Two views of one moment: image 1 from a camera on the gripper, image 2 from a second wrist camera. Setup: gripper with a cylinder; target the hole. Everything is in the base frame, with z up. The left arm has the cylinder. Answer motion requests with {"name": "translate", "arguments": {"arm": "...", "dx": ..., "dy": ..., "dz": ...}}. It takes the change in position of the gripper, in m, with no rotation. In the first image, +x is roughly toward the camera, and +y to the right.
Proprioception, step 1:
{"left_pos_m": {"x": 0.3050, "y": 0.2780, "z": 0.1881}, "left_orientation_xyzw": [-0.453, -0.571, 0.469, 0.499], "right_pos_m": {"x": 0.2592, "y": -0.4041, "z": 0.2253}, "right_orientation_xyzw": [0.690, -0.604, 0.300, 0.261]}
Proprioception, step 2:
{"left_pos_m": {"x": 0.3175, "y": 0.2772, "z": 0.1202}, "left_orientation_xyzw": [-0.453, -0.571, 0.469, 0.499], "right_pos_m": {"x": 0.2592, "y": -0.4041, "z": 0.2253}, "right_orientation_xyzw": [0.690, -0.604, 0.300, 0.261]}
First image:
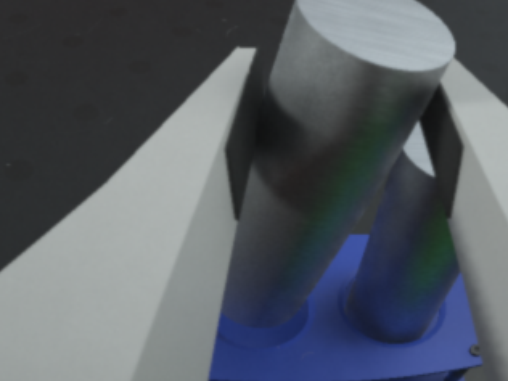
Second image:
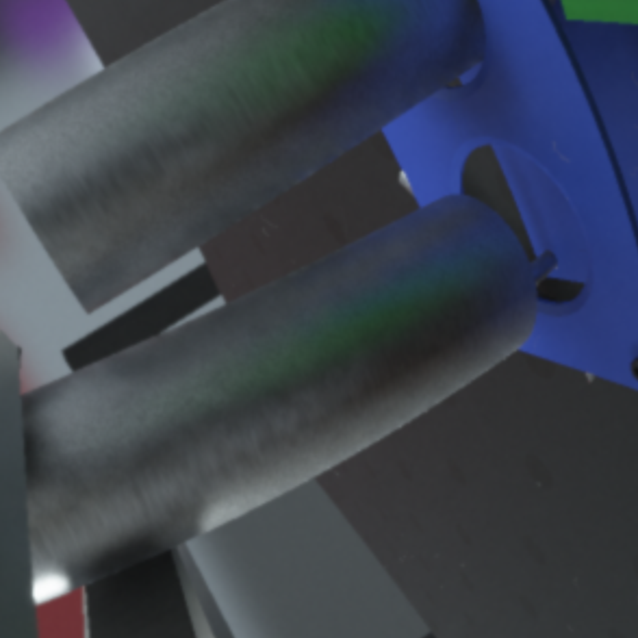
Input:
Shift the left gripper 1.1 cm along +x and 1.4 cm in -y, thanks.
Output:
{"name": "translate", "arguments": {"arm": "left", "dx": 0.0110, "dy": -0.0140, "dz": 0.0000}}
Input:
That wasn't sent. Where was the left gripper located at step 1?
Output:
{"x": 0.3050, "y": 0.2780, "z": 0.1881}
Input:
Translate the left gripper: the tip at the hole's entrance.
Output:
{"name": "translate", "arguments": {"arm": "left", "dx": -0.0012, "dy": 0.0011, "dz": -0.0135}}
